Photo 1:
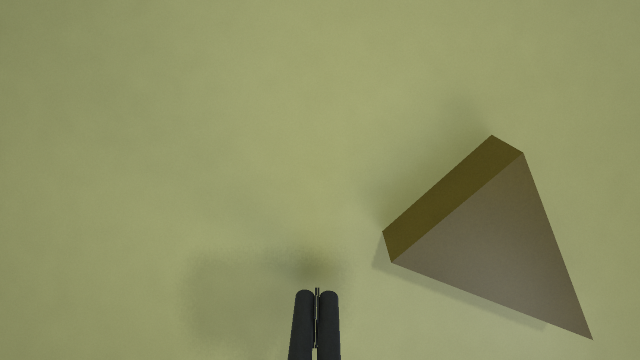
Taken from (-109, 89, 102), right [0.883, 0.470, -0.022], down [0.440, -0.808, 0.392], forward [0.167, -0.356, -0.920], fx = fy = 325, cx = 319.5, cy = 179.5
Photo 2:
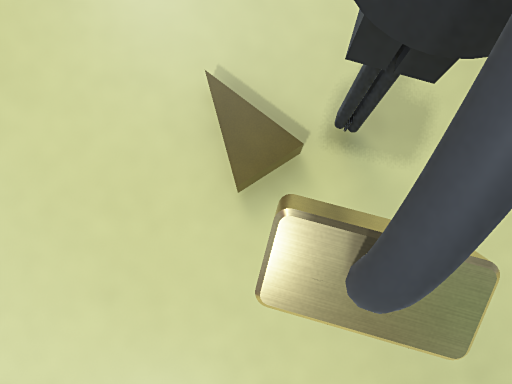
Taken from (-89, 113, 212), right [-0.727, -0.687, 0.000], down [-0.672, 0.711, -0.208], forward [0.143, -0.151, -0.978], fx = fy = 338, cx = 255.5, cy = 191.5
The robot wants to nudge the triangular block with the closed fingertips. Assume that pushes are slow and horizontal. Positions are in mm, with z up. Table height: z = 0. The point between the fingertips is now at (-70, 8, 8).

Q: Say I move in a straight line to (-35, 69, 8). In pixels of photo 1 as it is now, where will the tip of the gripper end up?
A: (499, 214)

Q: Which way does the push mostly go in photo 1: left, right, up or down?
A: right

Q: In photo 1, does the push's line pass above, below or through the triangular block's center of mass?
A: Above it

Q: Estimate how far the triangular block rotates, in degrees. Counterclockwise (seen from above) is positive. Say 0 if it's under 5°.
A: -46
